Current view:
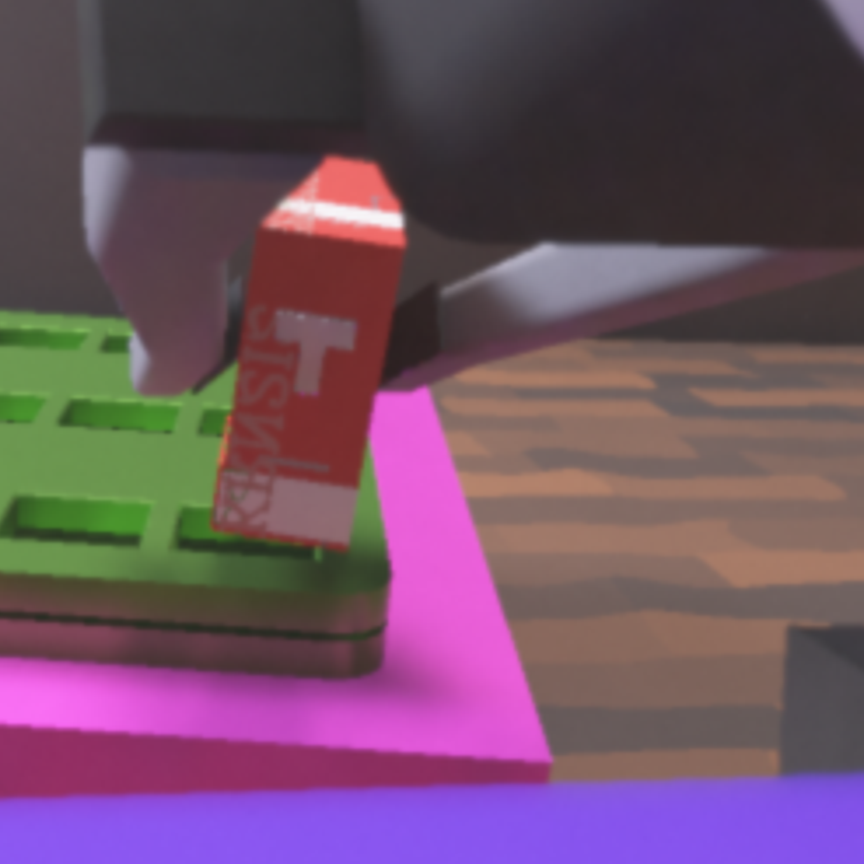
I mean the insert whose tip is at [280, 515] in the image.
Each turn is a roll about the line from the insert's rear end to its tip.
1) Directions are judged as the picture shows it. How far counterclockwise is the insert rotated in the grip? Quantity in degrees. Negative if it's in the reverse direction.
-19
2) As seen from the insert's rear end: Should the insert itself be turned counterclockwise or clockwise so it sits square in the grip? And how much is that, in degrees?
Counterclockwise, 19°
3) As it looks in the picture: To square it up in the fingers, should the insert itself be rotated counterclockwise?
Yes
